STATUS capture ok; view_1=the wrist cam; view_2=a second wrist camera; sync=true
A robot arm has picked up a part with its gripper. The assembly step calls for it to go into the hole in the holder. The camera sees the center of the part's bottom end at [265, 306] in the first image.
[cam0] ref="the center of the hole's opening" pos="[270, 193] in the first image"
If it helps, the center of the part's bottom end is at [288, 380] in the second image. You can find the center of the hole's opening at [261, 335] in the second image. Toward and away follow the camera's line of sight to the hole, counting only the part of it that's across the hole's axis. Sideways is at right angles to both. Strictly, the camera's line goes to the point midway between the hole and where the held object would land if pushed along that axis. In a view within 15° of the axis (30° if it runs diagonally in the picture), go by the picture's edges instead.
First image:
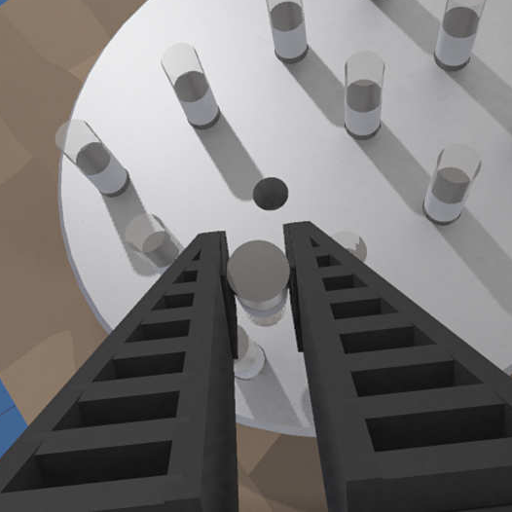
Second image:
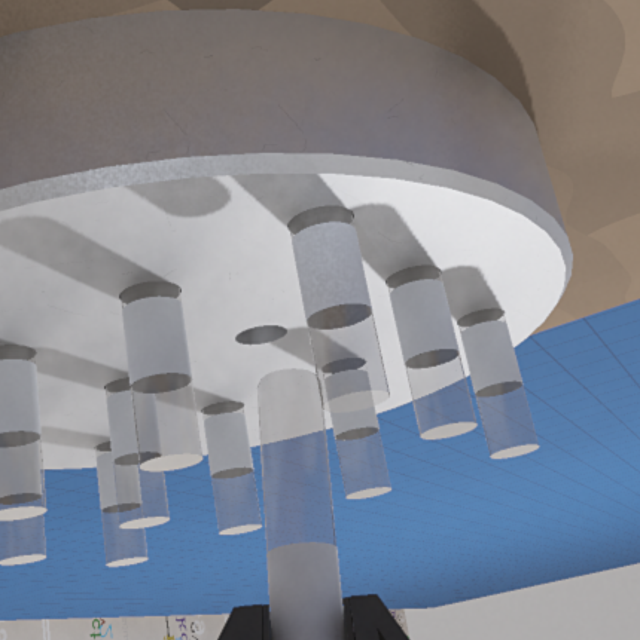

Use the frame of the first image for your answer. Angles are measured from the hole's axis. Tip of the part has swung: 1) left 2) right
1

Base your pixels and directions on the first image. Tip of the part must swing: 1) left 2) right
2

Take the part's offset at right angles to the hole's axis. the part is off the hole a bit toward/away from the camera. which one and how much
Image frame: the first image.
toward, 34.3 mm

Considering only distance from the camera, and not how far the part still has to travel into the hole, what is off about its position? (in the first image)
It is too close to the camera

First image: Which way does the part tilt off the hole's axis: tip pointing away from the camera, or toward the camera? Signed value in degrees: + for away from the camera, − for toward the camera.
7.7
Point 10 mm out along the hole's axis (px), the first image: [266, 179]
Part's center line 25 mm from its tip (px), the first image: [262, 292]
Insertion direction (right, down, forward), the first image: [0.13, 0.29, 0.95]
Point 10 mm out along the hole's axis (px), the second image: [269, 384]
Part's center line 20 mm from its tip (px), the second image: [298, 511]
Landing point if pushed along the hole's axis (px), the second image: [267, 254]
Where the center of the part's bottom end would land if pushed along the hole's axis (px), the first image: [275, 323]
